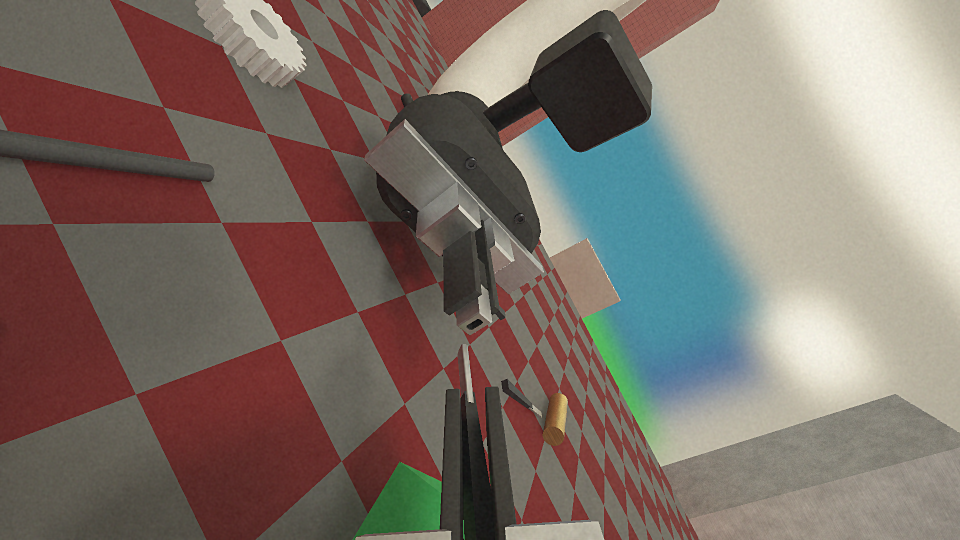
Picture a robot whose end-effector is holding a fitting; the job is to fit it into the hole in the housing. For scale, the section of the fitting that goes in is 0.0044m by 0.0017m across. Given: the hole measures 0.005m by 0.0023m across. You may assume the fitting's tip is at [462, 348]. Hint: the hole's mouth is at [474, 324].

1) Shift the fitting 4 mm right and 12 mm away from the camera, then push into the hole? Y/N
No. Tilt the fitting's tail end 2 degrees left and 2 degrees towards the camera, pivoting on its leading end. Twist it 33 degrees clockwise, as seen from its tail end. Then make that move, and push it straight in.

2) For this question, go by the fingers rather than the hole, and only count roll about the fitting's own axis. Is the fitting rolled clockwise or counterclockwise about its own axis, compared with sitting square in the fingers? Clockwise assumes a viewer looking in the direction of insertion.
clockwise
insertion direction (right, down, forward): [-0.07, -0.63, 0.77]
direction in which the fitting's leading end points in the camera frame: [-0.11, -0.66, 0.75]
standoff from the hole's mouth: 19 mm
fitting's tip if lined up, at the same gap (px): [478, 374]
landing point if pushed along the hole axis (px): [459, 298]
